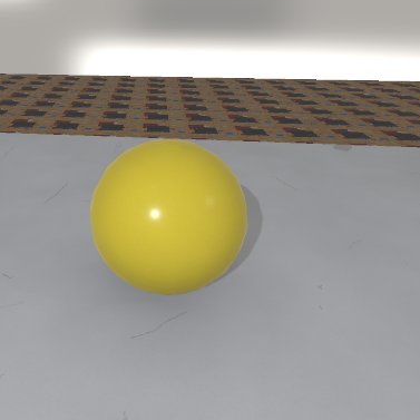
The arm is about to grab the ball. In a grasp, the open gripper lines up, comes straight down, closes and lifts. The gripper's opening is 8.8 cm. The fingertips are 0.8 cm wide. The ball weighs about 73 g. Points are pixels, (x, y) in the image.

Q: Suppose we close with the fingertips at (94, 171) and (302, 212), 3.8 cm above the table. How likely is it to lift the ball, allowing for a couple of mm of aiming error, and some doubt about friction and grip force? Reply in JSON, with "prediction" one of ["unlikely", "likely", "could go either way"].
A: {"prediction": "could go either way"}
